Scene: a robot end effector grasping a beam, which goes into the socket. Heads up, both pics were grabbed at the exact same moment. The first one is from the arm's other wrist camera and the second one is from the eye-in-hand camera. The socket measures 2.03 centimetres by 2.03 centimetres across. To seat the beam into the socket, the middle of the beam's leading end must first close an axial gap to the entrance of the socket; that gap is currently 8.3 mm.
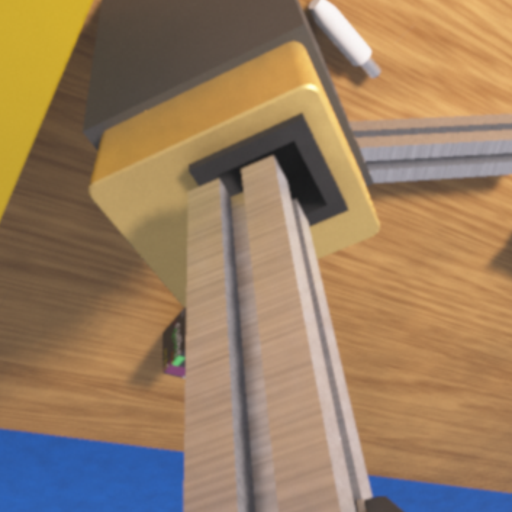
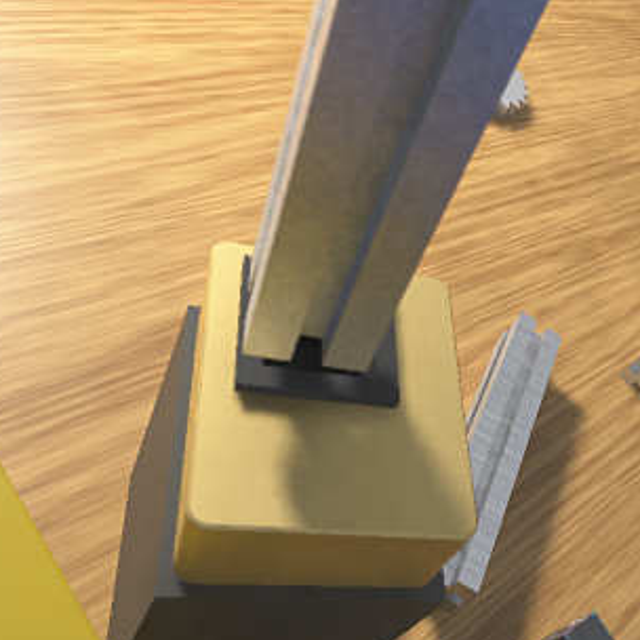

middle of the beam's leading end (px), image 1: (250, 207)
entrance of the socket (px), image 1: (272, 191)
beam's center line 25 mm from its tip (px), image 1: (259, 286)
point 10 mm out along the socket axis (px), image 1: (276, 217)
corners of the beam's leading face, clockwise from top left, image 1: (188, 191), (273, 155), (307, 222), (229, 253)
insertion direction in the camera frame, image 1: [-0.12, -0.62, 0.77]
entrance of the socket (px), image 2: (321, 326)
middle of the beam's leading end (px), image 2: (307, 314)
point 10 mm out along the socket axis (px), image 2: (333, 292)
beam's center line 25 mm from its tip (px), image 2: (344, 211)
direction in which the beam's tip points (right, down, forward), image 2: [-0.38, 0.54, 0.75]
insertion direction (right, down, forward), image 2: [-0.37, 0.54, 0.75]
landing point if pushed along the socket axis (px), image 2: (298, 342)
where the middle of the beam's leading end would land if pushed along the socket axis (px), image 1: (247, 186)
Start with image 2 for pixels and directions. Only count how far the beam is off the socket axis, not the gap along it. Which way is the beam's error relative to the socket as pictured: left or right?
Left
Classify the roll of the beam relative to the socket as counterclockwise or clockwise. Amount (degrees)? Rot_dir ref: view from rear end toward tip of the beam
1 degree clockwise
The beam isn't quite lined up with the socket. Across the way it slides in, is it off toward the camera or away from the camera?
toward
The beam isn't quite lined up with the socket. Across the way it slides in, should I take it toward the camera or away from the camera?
away
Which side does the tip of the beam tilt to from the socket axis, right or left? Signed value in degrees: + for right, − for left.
0
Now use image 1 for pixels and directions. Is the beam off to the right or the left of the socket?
It's off to the left.
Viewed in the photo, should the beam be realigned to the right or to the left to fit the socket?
Right
